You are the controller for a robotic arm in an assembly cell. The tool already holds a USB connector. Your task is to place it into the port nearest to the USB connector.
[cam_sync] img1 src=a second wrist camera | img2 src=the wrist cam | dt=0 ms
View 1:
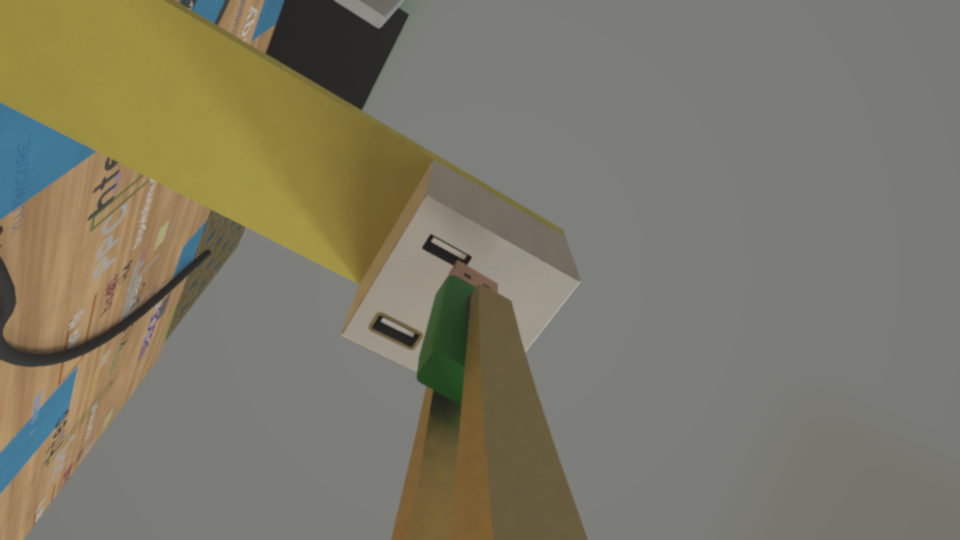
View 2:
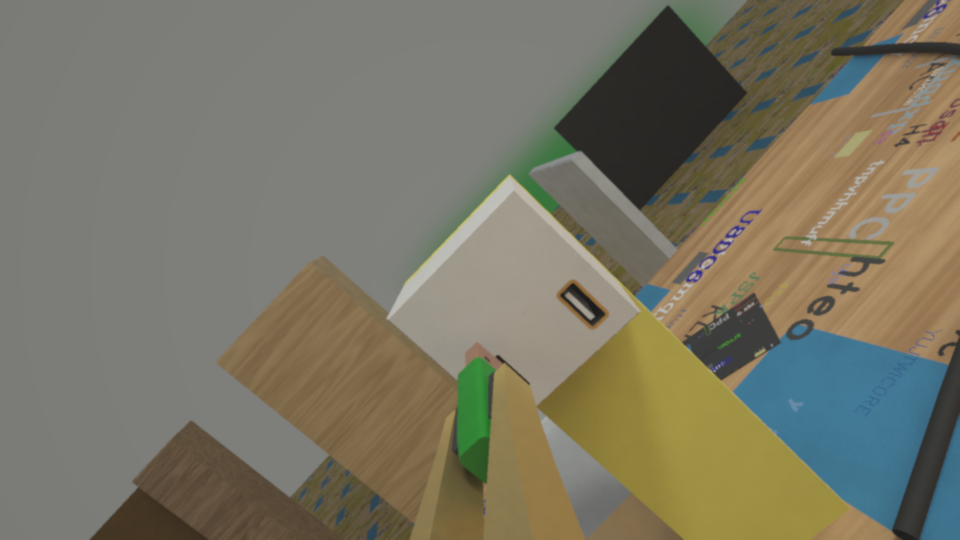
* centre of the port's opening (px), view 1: [447, 252]
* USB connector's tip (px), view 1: [473, 278]
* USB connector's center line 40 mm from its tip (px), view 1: [460, 371]
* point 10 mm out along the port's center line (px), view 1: [445, 270]
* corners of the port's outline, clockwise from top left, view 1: [430, 233], [472, 256], [463, 271], [421, 248]
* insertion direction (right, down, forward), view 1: [-0.01, -0.45, 0.89]
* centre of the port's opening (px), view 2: [508, 374]
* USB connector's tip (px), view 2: [487, 361]
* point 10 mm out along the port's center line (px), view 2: [509, 392]
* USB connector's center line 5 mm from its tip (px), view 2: [488, 370]
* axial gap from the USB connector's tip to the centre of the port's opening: 5.0 mm
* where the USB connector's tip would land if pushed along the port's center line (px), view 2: [487, 353]
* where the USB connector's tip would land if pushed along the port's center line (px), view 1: [473, 269]
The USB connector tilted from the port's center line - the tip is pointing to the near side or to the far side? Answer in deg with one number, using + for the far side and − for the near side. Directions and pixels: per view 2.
-3
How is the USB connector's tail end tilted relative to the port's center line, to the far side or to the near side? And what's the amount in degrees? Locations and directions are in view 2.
far side, 3°
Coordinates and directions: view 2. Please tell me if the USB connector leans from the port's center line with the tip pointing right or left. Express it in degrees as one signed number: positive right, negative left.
-3
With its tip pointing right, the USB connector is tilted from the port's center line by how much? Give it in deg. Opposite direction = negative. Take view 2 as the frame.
-3
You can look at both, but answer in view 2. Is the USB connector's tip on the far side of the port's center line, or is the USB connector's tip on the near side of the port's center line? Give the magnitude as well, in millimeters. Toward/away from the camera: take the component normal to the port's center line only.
near side, 6.2 mm
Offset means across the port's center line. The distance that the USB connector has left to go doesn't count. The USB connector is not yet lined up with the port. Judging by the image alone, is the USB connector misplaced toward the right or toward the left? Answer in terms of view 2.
Toward the left
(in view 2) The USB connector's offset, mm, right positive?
-5.3 mm
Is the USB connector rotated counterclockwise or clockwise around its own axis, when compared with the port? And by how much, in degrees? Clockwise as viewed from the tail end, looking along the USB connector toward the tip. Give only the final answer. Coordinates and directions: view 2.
0°
